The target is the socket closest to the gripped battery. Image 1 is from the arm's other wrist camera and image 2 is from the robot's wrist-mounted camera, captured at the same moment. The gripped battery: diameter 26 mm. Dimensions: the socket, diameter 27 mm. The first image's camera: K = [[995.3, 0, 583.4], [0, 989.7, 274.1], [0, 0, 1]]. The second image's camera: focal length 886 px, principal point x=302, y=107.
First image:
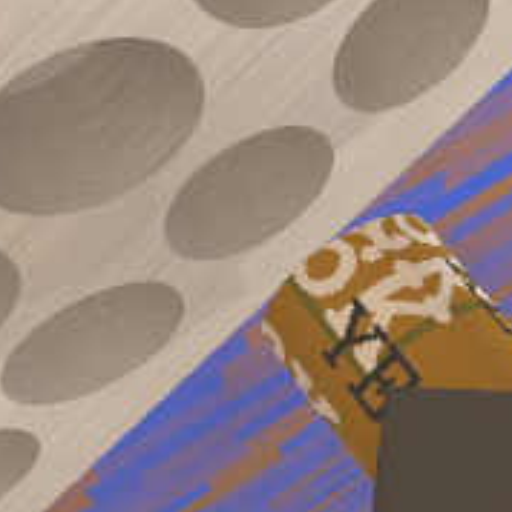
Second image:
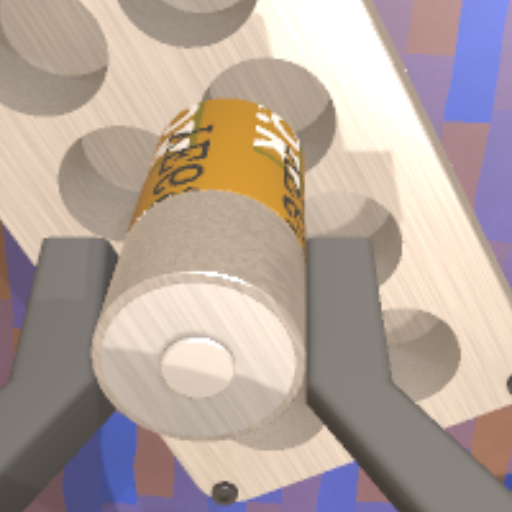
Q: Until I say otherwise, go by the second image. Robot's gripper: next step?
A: Shift the gripped battery 5.9 mm right and 1.2 mm away from the camera. Then slide it straight in.
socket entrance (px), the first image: x=253, y=195
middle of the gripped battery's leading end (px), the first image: x=347, y=280
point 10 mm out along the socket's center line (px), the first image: x=291, y=244
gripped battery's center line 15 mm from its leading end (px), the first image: x=413, y=363
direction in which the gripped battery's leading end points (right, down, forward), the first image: [-0.64, -0.72, 0.27]
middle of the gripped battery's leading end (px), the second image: x=229, y=166
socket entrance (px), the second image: x=267, y=122
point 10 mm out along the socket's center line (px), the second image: x=265, y=145
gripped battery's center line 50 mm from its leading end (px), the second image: x=198, y=363
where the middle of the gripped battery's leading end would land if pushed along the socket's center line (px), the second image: x=237, y=113
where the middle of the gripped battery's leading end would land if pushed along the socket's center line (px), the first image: x=257, y=168
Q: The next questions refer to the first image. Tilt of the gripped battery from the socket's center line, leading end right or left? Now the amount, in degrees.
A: 0 degrees
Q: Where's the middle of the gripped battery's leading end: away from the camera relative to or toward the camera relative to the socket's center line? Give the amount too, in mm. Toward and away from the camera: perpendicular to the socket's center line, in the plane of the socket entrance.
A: toward, 5.3 mm
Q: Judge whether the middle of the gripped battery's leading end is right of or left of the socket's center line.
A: right
